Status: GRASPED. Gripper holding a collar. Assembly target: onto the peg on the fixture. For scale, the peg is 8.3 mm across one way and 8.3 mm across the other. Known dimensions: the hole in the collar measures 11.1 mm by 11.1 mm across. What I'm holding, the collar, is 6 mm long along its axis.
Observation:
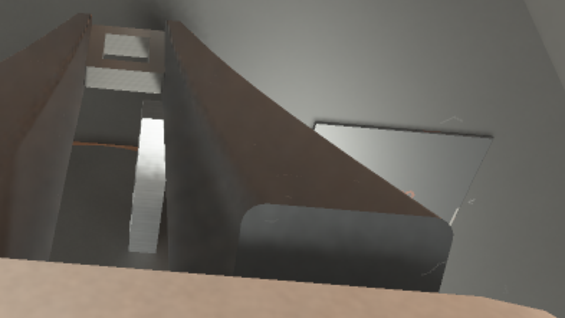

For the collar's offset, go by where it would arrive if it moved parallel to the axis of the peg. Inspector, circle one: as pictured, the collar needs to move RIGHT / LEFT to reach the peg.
Right
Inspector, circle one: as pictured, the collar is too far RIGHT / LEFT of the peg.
Left
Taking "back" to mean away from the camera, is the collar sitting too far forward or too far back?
too far forward
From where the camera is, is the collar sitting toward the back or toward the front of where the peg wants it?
front
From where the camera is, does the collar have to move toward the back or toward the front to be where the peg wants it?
back
